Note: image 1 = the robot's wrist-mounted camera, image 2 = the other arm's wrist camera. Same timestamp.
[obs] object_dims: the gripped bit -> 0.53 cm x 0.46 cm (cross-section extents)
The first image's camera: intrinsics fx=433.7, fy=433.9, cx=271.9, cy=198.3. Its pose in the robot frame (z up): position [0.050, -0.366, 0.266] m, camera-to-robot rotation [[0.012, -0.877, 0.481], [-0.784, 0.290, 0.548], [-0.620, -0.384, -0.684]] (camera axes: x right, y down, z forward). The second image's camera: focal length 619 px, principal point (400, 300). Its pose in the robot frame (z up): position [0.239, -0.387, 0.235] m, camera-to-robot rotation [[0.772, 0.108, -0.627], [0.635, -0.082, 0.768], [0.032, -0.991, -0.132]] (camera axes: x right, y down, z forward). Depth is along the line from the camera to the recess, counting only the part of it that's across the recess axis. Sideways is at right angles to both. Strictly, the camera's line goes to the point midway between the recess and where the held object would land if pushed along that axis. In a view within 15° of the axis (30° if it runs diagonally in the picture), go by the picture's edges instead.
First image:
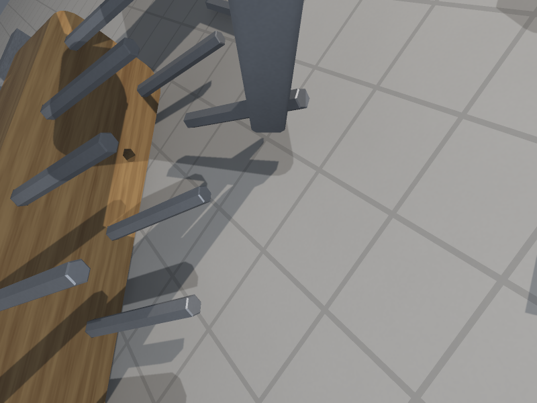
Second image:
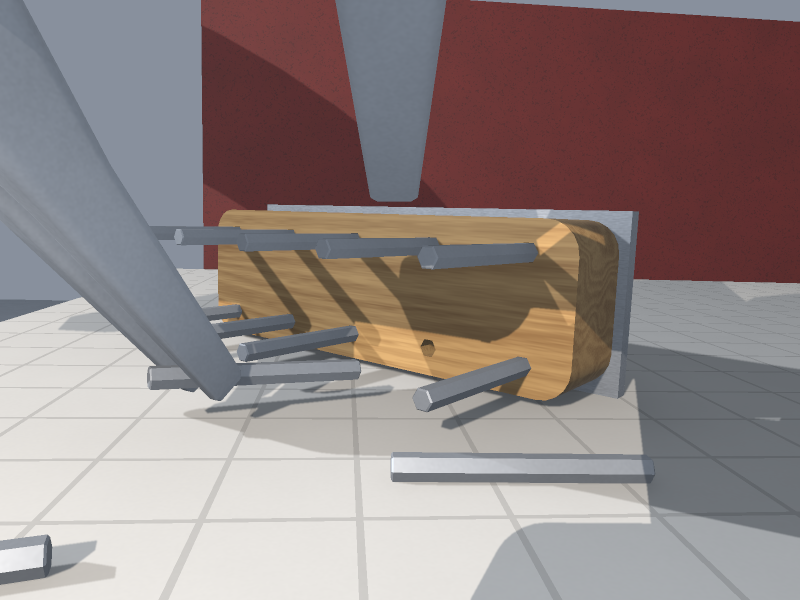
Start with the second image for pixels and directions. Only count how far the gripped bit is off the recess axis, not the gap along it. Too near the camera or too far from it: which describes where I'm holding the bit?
Too near the camera.
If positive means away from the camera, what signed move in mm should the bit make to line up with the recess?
+0.7 mm
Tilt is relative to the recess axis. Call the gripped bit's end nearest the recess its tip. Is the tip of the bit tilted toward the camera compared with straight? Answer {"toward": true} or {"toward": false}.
{"toward": true}
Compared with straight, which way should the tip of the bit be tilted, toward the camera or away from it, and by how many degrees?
Away from the camera, 19°
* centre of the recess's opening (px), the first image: (129, 155)
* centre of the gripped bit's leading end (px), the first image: (189, 120)
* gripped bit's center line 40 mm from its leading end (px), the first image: (279, 103)
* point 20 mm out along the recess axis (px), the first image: (166, 134)
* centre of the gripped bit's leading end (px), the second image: (357, 369)
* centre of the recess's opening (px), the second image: (427, 348)
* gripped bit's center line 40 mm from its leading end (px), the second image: (189, 376)
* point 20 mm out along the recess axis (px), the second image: (381, 359)
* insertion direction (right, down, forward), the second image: [0.64, -0.08, 0.77]
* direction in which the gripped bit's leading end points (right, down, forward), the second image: [0.87, 0.02, 0.50]
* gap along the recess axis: 0.0303 m
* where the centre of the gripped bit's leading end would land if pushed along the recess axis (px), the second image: (430, 351)
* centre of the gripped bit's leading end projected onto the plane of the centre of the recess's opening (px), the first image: (131, 153)
